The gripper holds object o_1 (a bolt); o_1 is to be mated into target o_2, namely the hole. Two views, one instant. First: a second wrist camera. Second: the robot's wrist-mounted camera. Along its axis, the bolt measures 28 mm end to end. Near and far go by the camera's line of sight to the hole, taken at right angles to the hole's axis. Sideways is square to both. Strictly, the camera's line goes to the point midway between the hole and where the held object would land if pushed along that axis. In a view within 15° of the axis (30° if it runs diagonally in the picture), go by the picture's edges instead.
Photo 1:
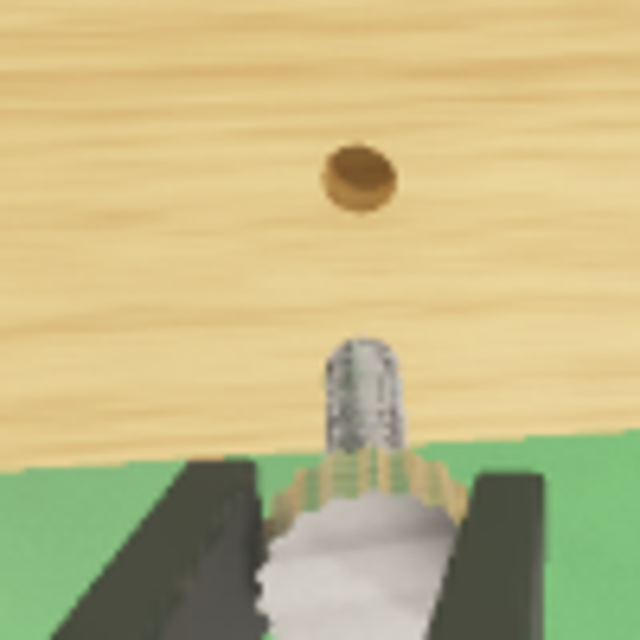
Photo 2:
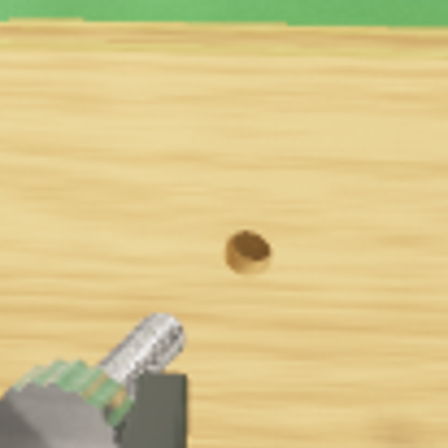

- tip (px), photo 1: (362, 367)
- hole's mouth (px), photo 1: (359, 179)
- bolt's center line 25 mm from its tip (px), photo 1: (371, 553)
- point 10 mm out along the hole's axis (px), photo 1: (346, 220)
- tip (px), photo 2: (163, 334)
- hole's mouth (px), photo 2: (247, 254)
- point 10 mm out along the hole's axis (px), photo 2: (233, 281)
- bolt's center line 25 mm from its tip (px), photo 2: (67, 433)
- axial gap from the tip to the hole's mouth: 33.1 mm
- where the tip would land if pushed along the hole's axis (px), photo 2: (222, 234)
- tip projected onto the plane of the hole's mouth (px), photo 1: (400, 205)
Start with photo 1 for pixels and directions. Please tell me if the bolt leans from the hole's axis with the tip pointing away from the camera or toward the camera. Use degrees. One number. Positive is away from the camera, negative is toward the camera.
0
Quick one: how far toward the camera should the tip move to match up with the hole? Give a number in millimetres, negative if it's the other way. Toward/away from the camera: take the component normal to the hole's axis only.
1.6
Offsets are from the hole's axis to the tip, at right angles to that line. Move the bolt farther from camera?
No
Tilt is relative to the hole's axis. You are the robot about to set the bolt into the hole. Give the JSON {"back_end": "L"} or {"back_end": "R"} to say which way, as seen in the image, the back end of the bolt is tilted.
{"back_end": "R"}
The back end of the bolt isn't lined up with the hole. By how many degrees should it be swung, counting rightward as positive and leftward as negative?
-8°
